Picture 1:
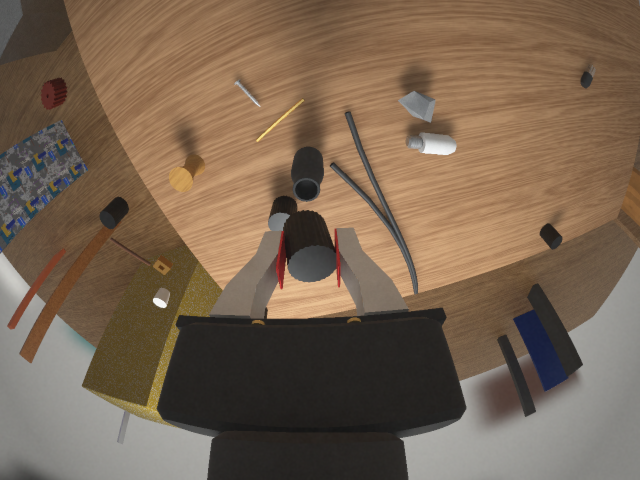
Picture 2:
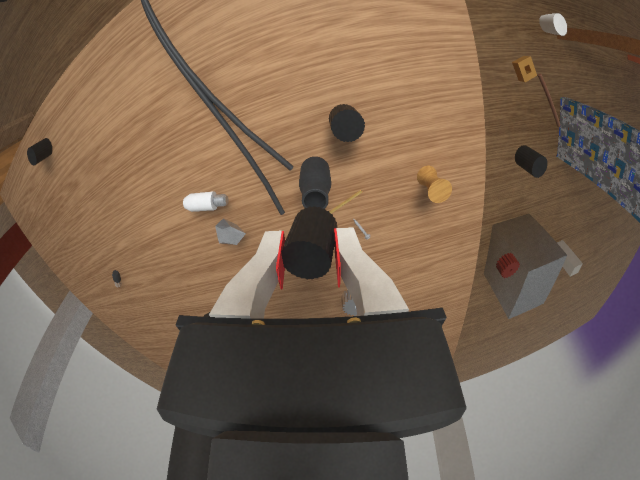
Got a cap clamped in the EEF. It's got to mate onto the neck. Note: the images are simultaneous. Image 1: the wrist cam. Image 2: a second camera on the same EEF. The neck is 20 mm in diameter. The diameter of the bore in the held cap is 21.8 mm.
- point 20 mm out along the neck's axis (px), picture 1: [305, 204]
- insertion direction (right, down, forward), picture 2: [-0.02, -0.62, 0.78]
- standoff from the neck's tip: 3.9 cm
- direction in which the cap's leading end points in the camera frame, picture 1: [-0.19, -0.62, 0.76]
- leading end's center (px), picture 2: [315, 225]
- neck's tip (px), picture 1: [306, 190]
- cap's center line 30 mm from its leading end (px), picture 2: [306, 258]
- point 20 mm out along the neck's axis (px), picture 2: [315, 215]
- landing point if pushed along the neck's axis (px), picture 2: [315, 194]
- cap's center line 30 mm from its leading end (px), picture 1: [312, 262]
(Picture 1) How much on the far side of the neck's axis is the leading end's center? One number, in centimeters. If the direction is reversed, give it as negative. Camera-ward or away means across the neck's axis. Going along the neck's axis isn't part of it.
0.6
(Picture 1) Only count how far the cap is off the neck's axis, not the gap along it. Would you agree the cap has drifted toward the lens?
No
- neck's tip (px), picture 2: [315, 201]
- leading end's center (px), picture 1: [304, 228]
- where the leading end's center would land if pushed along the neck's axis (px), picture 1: [306, 196]
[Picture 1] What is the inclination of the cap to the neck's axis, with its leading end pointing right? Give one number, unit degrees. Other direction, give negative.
-10
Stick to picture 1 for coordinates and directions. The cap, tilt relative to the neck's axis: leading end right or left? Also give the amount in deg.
left, 10°
